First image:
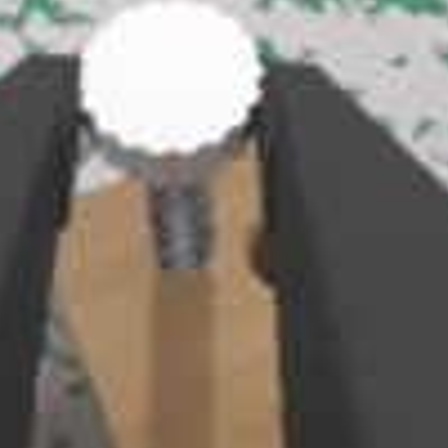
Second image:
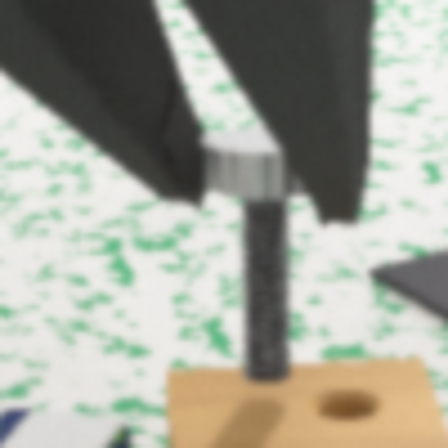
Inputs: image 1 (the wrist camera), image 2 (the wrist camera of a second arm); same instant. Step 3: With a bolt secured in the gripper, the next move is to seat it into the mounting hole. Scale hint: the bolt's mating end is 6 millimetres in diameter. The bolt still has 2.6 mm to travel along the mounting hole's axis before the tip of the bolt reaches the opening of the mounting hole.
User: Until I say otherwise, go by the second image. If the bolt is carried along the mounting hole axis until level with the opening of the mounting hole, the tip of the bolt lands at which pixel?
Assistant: (267, 398)
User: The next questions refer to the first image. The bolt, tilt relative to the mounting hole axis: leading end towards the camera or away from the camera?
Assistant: towards
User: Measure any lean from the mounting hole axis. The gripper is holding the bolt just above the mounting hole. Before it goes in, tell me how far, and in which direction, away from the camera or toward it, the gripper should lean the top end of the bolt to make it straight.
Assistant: 6.9 degrees, toward the camera
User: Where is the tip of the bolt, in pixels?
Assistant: (183, 247)
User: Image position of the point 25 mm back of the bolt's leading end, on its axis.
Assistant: (171, 98)
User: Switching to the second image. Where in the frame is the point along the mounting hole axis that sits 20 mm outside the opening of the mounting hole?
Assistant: (346, 245)
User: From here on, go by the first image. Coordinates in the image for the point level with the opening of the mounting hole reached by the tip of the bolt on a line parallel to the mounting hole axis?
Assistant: (183, 257)
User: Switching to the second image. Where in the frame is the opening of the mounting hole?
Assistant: (346, 404)
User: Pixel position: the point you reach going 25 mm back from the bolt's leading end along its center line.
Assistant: (264, 168)
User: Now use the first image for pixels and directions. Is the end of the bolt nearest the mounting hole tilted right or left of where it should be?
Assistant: right
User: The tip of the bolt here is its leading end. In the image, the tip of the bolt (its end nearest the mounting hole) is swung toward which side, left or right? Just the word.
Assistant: right
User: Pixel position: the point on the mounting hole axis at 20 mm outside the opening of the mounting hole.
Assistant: (295, 166)
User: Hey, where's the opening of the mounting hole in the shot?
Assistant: (285, 253)
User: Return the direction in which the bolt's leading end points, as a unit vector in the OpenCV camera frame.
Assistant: [0.10, 0.67, 0.74]
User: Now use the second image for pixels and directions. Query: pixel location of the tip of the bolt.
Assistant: (267, 378)
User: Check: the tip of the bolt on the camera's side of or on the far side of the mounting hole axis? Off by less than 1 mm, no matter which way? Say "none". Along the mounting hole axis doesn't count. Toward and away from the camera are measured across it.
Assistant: far side
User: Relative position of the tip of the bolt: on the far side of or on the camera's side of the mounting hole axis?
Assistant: far side
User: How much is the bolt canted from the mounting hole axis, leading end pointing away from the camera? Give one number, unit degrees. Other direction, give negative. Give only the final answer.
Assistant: -7.1
